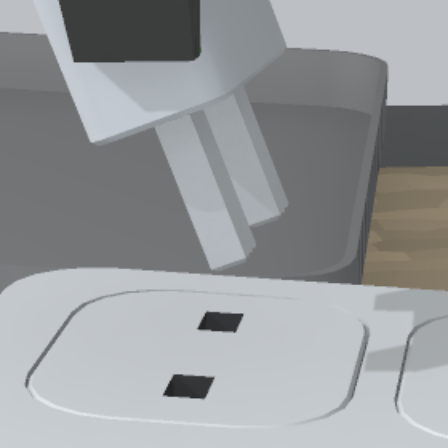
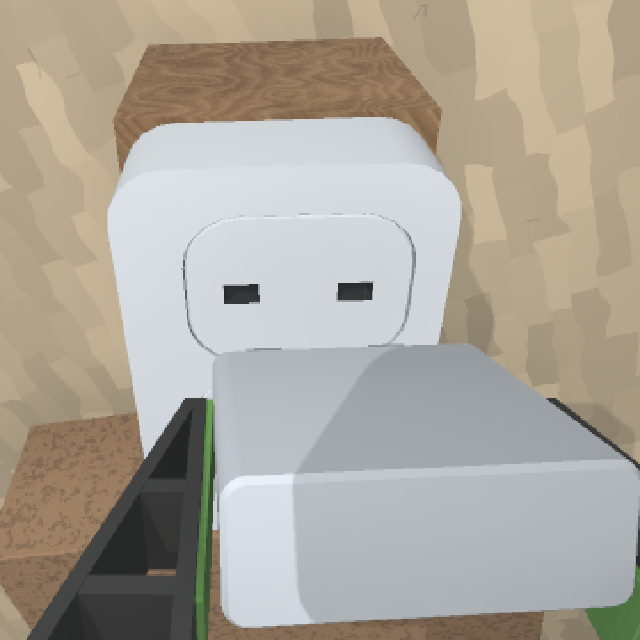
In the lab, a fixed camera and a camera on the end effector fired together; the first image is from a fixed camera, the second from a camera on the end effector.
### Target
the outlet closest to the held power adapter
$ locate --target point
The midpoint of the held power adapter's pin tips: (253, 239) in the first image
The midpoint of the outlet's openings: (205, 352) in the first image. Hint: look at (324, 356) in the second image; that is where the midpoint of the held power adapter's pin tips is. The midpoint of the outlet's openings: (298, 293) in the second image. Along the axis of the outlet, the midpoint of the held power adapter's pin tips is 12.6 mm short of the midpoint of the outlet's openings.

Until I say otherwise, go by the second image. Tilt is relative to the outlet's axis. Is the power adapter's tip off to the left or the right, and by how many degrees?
The left, 8°
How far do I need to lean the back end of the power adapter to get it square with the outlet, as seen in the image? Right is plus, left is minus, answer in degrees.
-8°
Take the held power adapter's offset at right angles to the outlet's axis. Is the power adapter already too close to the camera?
No
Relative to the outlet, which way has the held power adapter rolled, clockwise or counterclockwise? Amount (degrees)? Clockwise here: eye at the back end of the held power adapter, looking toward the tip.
1° clockwise
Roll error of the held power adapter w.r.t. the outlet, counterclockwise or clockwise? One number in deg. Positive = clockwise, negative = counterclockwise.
1
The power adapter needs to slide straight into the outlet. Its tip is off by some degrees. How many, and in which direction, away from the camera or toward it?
23 degrees, away from the camera.
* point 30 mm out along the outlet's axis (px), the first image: (210, 89)
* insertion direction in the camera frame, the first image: [-0.05, 0.94, 0.34]
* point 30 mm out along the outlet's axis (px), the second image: (315, 415)
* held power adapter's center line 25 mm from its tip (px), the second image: (360, 419)
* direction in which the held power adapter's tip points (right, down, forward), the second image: [-0.05, -0.12, 0.99]
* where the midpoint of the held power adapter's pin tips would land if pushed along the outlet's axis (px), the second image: (316, 311)
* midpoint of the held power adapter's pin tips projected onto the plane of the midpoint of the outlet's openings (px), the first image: (251, 344)
